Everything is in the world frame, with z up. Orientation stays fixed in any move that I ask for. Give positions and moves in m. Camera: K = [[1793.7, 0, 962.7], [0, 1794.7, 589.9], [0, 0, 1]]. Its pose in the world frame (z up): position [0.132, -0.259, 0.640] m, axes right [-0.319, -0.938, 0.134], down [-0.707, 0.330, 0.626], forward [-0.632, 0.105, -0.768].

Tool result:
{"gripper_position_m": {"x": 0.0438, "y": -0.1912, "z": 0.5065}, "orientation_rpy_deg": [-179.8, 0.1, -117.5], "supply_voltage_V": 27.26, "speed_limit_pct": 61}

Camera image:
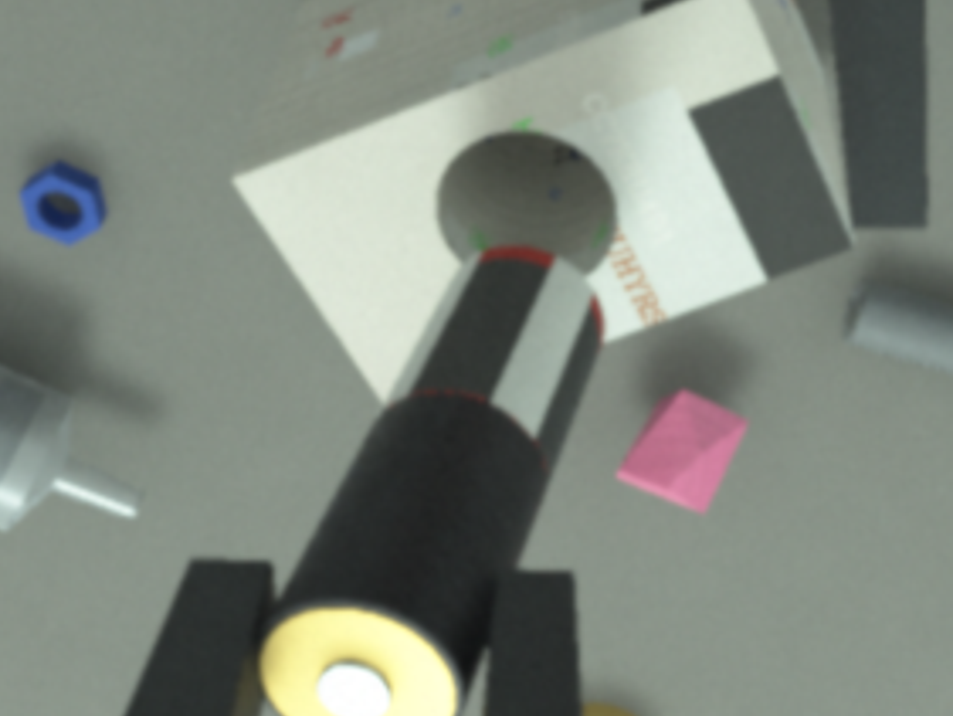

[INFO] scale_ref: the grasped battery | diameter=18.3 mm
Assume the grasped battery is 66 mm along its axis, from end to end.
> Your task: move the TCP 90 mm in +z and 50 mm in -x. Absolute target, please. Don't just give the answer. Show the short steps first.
Now at {"x": 0.0438, "y": -0.1912, "z": 0.5065}
Move by {"x": -0.0500, "y": 0.0000, "z": 0.0900}
x: 0.0438 - 0.0500 = -0.0062
y: -0.1912 + 0.0000 = -0.1912
z: 0.5065 + 0.0900 = 0.5965
Answer: {"x": -0.0062, "y": -0.1912, "z": 0.5965}
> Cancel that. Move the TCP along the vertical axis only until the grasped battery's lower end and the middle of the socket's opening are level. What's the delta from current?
{"x": 0.0000, "y": 0.0000, "z": -0.0123}
